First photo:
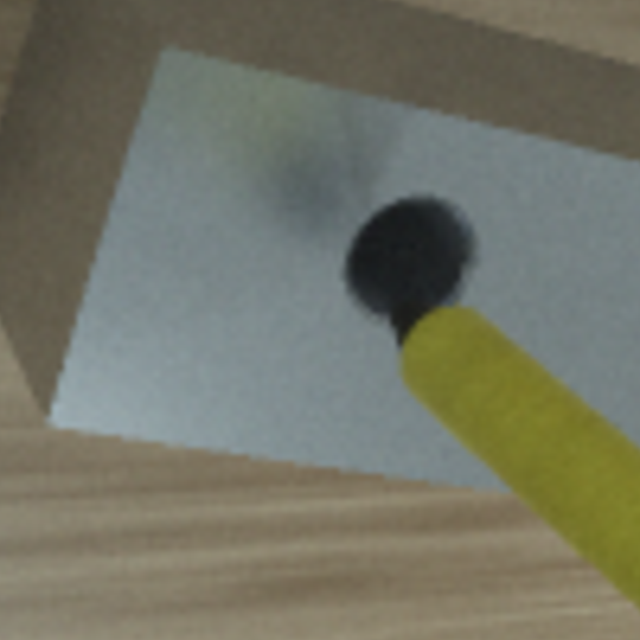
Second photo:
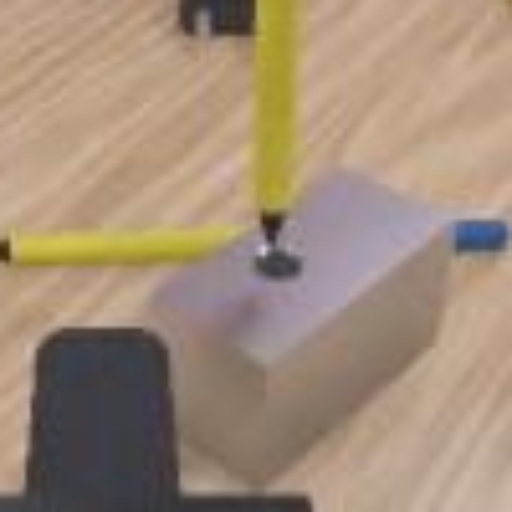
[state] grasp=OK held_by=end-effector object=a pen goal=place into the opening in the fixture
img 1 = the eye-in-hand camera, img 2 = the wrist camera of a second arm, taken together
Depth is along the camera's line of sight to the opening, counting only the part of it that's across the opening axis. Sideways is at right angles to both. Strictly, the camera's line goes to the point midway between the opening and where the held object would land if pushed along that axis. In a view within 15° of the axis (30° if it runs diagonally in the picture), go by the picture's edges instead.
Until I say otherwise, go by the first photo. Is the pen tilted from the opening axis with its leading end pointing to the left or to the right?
left

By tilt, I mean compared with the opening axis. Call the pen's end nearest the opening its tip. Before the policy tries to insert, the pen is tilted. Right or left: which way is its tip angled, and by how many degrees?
Left, 5 degrees

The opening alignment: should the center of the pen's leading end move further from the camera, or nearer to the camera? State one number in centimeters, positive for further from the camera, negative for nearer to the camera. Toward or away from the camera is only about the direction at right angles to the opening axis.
0.27

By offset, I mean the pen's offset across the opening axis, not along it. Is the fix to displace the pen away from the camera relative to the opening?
Yes
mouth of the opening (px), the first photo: [411, 263]
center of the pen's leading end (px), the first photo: [389, 302]
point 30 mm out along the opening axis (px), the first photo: [554, 430]
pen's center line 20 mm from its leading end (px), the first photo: [499, 402]
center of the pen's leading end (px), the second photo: [271, 249]
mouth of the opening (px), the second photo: [277, 263]
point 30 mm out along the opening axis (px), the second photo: [284, 141]
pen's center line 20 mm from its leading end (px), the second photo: [273, 163]
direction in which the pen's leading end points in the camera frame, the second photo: [0.06, 0.82, 0.57]
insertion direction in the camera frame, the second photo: [0.05, 0.77, 0.63]
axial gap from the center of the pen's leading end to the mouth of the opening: 0.65 cm
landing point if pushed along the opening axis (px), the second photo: [270, 274]
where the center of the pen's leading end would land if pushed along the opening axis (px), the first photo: [362, 268]

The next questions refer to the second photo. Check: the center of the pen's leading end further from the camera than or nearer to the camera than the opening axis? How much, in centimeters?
0.40 cm nearer

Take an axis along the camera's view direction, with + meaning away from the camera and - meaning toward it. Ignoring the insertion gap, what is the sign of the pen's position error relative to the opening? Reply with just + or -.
-
